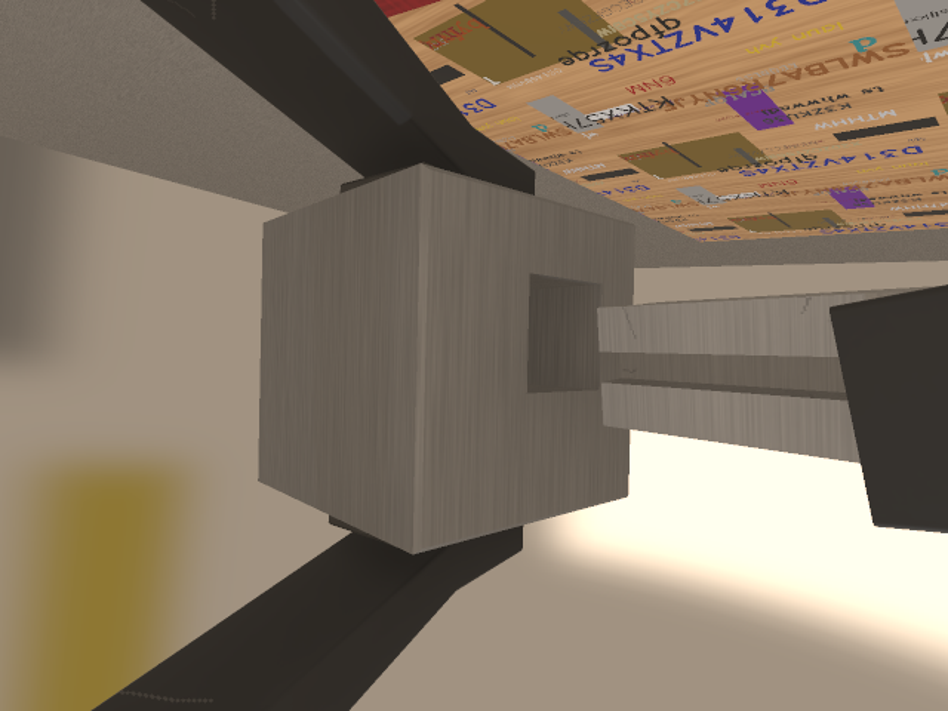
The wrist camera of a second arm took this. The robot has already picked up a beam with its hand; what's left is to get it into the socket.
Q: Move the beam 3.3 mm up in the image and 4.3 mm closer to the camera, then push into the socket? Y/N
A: No. Tilt the beam's tail end 3.4° farther from the camera, pivoting on its tip. Roll it 6.9° clockwise, as seen from its tail end. Then make that move, and slide it straight in.

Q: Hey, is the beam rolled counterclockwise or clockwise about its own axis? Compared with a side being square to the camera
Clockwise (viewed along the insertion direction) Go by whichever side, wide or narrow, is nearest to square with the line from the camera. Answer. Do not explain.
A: Counterclockwise
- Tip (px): (636, 360)
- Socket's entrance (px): (566, 335)
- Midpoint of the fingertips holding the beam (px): (900, 386)
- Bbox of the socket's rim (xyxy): [526, 272, 602, 393]
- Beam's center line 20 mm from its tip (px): (792, 365)
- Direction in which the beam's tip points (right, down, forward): [-0.62, -0.02, 0.78]
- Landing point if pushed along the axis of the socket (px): (585, 358)
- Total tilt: 3.4°
